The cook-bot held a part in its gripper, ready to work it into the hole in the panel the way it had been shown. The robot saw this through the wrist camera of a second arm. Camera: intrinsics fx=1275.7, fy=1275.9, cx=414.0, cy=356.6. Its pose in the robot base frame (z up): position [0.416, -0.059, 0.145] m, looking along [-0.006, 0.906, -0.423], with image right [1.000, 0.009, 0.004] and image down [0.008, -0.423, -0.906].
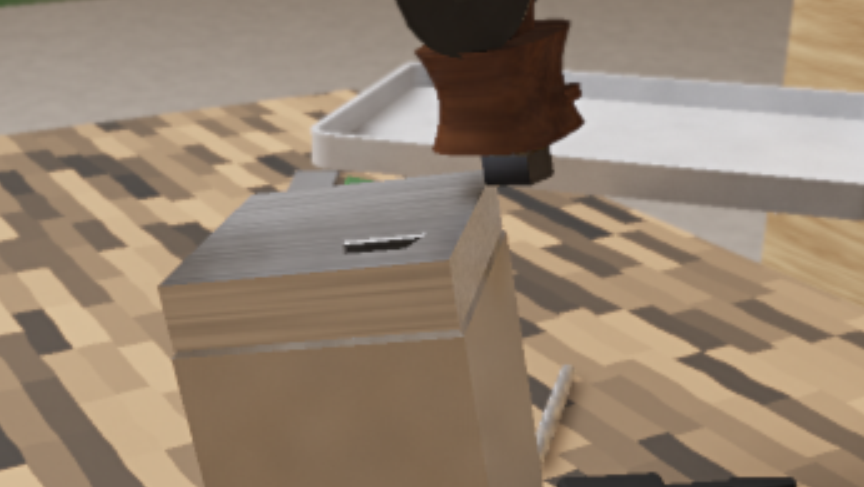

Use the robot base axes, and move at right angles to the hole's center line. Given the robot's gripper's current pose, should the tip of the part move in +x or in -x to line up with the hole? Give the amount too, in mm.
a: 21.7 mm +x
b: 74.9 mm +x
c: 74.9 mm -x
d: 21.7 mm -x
d
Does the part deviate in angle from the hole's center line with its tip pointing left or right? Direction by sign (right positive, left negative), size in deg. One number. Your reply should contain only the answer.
1
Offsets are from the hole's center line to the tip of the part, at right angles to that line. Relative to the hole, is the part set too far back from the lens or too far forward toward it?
Too far back from the lens, 21.0 mm.
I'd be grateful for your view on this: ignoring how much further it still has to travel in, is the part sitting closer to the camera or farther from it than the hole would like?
farther
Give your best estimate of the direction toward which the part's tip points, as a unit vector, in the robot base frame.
[0.19, -0.03, -0.98]
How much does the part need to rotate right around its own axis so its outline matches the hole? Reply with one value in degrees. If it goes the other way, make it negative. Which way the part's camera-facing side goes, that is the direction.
24
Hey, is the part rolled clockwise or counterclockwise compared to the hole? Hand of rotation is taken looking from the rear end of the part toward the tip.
Clockwise
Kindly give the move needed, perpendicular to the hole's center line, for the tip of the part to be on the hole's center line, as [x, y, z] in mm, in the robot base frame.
[-21.7, -21.7, -3.0]
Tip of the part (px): [515, 181]
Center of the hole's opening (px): [379, 244]
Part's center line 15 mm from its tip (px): [501, 90]
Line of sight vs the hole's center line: 72°
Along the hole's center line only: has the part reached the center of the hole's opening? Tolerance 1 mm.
Yes
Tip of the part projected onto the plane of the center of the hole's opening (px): [516, 182]
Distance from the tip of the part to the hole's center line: 30.8 mm
